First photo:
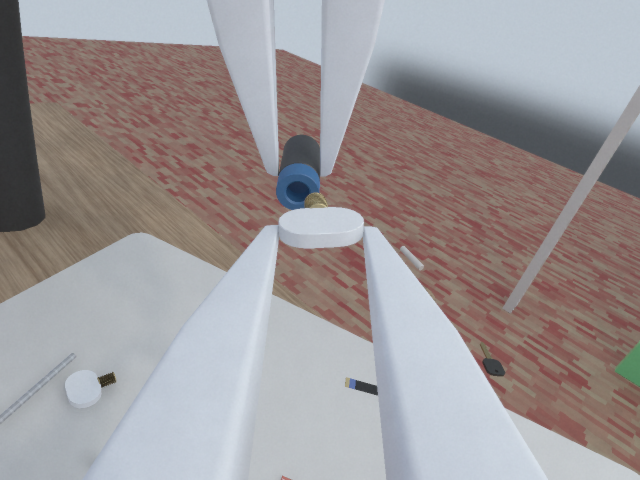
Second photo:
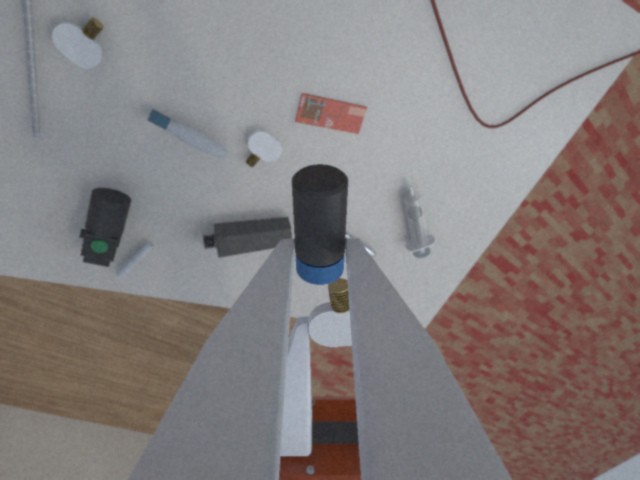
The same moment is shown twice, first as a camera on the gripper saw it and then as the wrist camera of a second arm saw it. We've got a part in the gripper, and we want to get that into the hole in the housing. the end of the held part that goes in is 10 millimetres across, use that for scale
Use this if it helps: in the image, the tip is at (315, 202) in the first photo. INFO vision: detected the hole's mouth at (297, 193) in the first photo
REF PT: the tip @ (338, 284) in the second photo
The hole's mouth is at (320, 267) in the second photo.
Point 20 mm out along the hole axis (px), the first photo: (295, 217)
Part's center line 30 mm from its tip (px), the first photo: (323, 234)
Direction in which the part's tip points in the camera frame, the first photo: [-0.11, -0.47, 0.87]
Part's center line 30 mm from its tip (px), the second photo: (344, 334)
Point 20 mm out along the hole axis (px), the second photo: (320, 299)
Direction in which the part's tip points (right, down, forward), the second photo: [-0.12, -0.83, -0.54]
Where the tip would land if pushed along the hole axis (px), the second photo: (339, 269)
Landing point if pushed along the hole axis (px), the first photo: (315, 191)
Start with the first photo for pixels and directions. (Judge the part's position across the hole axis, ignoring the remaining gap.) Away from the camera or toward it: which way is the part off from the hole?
toward
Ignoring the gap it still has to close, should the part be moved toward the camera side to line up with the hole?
No
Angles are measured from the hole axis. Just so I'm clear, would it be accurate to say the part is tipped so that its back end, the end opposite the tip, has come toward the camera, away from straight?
Yes
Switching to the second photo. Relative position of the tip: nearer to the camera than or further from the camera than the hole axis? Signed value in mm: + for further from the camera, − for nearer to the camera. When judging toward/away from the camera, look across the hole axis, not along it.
-0.6
